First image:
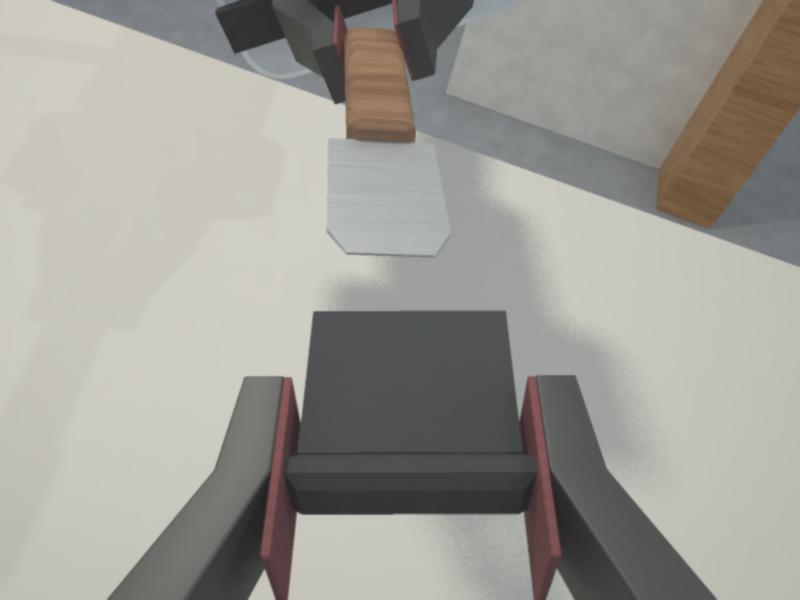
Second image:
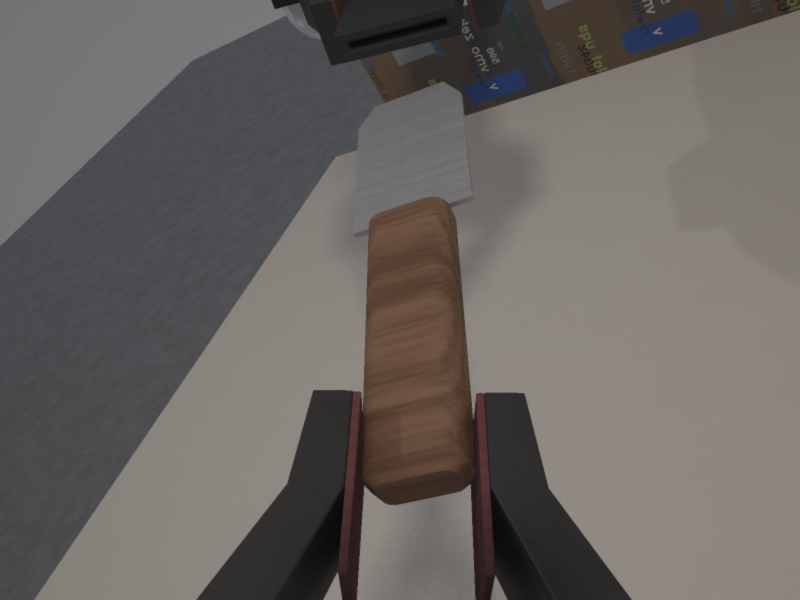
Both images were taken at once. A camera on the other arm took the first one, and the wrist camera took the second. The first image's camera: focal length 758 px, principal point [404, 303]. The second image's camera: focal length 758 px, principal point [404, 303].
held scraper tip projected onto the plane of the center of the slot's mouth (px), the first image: [389, 346]
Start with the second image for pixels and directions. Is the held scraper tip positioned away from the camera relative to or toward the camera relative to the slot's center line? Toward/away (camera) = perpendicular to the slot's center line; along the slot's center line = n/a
away
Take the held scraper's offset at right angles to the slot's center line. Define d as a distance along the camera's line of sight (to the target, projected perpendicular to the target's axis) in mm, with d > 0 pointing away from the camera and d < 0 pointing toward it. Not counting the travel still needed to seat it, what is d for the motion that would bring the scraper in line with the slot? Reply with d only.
-3.8
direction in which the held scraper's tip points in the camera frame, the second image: [-0.01, -0.74, 0.68]
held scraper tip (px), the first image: [391, 255]
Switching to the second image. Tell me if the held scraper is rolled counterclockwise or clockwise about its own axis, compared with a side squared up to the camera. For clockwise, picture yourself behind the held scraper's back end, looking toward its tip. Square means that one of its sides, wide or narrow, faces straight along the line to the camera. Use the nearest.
counterclockwise
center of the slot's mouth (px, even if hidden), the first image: [409, 324]
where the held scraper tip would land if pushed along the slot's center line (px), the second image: [416, 53]
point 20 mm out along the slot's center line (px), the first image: [409, 248]
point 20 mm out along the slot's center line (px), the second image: [389, 67]
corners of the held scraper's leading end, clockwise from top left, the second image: [375, 106], [442, 81], [443, 83], [376, 108]
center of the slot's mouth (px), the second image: [396, 35]
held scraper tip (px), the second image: [409, 95]
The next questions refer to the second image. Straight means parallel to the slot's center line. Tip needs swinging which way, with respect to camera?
Away from the camera.
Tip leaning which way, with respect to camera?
Toward the camera.
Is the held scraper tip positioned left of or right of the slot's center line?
right
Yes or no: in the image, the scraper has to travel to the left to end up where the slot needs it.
Yes
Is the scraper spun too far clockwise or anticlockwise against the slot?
anticlockwise
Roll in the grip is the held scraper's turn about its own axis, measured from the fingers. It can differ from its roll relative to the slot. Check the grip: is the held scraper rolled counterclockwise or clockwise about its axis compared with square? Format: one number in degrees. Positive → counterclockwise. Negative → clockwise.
22
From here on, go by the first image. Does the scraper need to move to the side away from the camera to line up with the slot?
No
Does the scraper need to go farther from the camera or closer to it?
Closer to the camera, by 6.3 mm.
